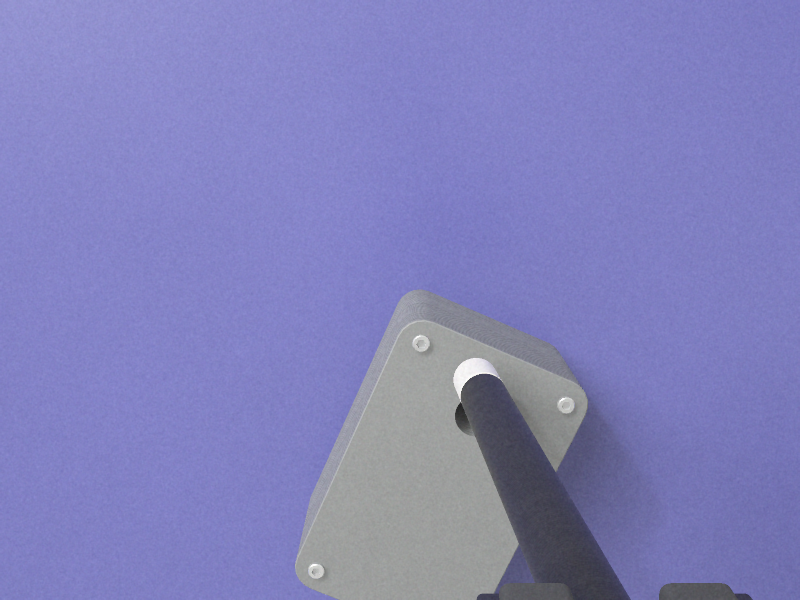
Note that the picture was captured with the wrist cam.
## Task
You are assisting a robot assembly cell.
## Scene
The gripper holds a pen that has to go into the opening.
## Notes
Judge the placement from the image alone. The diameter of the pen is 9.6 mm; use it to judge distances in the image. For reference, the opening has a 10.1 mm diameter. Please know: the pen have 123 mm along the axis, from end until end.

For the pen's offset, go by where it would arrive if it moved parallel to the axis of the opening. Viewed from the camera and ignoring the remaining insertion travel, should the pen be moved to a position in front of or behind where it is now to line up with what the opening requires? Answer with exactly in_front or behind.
behind
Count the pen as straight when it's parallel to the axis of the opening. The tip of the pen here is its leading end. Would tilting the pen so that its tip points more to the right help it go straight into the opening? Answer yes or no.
yes
